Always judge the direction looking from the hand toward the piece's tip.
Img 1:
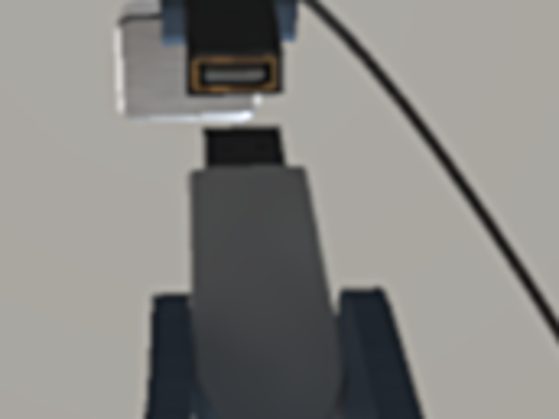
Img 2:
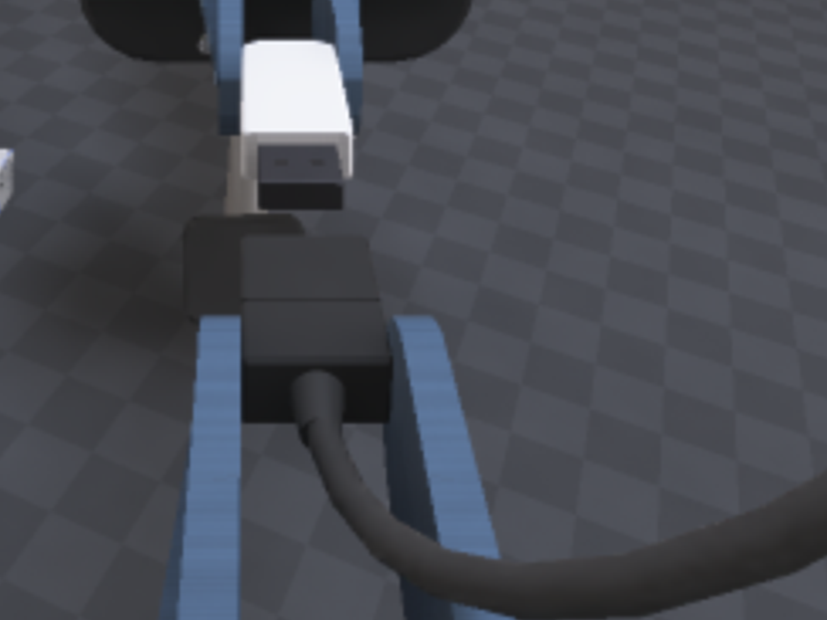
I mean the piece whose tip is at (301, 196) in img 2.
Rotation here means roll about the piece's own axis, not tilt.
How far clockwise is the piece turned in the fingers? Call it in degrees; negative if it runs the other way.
0
